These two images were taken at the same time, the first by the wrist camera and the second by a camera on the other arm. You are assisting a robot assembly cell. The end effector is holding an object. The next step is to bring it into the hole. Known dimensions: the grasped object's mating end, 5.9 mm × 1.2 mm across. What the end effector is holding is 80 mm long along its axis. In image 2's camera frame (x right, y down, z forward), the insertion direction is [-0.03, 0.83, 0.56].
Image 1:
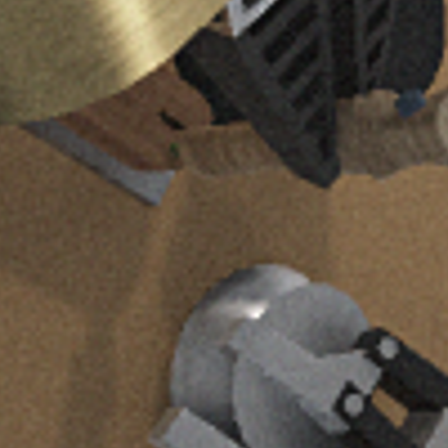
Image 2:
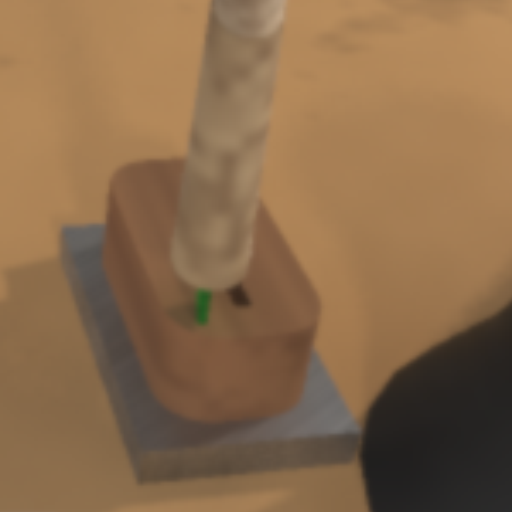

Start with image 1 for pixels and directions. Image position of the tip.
(179, 155)
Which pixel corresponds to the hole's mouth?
(172, 122)
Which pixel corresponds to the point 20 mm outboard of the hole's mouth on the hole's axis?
(230, 116)
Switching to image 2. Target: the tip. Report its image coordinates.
(201, 309)
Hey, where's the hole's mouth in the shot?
(234, 287)
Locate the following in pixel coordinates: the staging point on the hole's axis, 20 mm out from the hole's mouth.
(260, 138)
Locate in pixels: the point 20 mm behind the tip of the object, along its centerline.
(225, 154)
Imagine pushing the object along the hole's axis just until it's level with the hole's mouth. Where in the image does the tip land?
(200, 315)
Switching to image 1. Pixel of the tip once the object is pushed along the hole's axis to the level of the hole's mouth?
(177, 155)
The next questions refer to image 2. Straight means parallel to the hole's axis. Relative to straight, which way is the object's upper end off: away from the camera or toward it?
Its upper end is off away from the camera.
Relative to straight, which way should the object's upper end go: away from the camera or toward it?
Its upper end should go toward the camera.
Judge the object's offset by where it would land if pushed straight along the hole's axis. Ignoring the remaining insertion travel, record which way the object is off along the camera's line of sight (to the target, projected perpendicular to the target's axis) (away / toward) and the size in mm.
Toward, 6.3 mm
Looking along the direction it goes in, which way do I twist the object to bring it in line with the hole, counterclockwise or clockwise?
Twist it 18° counterclockwise.
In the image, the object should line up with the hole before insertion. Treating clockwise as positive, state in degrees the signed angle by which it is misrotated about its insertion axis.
+18°
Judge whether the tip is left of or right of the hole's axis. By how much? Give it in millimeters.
3.2 mm left
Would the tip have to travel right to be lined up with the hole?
Yes
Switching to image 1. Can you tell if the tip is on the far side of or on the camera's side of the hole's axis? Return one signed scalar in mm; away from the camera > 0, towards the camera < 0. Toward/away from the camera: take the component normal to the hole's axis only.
0.5
